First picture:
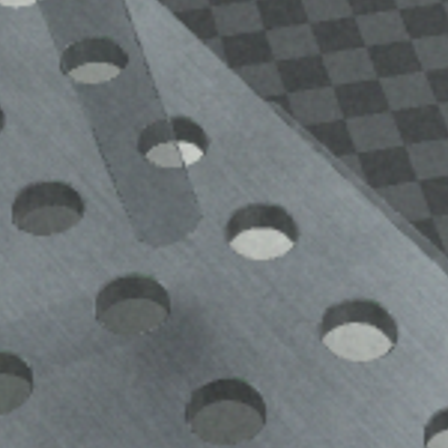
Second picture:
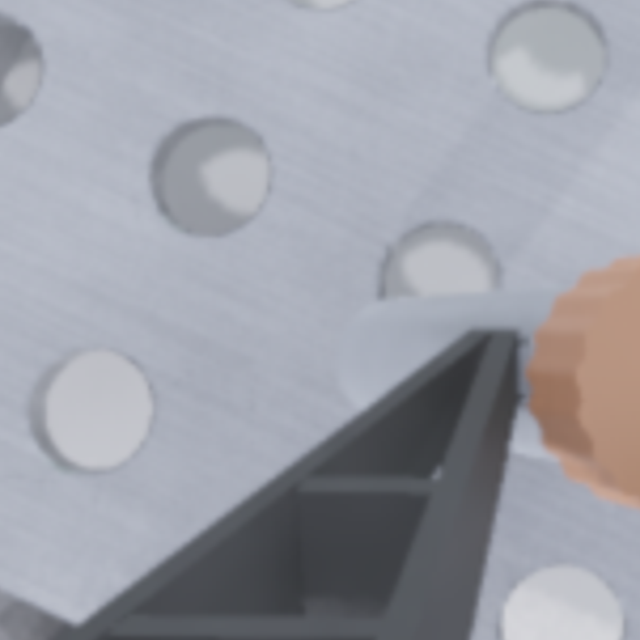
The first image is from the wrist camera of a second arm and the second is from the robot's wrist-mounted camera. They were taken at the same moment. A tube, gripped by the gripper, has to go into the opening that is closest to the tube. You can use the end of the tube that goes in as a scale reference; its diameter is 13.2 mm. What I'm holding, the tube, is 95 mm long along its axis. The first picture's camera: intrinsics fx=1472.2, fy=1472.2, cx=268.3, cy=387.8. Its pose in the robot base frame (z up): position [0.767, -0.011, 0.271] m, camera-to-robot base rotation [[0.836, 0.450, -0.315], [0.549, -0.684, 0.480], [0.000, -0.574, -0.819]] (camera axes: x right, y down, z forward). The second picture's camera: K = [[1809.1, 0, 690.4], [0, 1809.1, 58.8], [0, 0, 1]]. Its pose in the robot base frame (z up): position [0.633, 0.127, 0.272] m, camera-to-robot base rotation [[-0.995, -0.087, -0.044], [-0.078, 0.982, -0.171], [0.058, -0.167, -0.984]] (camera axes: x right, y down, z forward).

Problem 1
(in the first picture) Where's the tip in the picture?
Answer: (168, 224)
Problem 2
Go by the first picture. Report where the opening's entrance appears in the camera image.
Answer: (132, 303)
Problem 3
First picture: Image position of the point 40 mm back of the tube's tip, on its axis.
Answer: (96, 39)
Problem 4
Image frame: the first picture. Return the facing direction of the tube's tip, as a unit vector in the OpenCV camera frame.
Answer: [0.25, 0.68, 0.69]
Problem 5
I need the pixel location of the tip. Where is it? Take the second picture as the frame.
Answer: (394, 358)
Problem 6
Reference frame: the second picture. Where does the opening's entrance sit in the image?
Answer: (438, 281)
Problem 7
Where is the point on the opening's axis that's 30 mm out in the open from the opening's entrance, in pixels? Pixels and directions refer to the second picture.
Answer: (415, 267)
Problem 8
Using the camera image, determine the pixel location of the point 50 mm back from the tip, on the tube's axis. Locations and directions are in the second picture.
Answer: (513, 368)
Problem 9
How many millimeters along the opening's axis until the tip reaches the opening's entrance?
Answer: 15 mm
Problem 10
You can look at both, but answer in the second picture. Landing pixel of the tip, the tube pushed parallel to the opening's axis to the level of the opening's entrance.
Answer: (407, 359)
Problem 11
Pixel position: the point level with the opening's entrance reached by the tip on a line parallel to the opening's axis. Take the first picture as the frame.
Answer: (173, 276)
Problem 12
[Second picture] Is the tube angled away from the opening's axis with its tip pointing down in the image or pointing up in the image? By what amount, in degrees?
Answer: up, 1°
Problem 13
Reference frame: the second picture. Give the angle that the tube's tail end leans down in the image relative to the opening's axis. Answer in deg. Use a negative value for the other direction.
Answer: 1
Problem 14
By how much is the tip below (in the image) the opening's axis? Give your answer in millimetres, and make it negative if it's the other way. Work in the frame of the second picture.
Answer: 9
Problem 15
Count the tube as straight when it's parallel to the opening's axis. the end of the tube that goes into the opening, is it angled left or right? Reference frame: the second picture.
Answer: left
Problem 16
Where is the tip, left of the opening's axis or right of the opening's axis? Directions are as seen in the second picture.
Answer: left
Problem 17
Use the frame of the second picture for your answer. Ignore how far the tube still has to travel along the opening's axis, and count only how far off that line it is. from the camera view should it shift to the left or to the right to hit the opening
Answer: to the right
